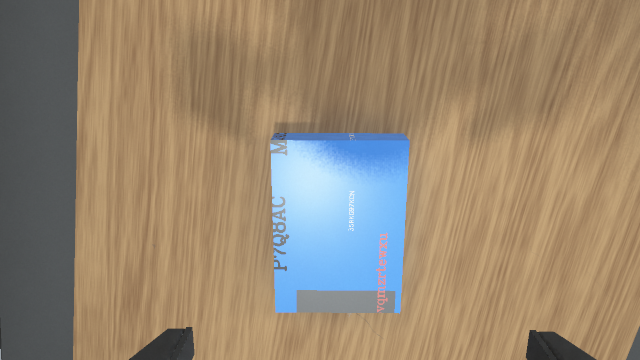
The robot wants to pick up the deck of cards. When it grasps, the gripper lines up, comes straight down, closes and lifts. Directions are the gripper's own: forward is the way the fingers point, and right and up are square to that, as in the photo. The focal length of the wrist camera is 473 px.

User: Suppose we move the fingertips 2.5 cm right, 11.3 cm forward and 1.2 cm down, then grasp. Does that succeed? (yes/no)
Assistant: no

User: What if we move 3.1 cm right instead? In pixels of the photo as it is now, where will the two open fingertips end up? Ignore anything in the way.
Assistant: [302, 341] and [637, 344]

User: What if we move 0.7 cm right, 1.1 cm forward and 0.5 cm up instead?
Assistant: [224, 305] and [537, 308]
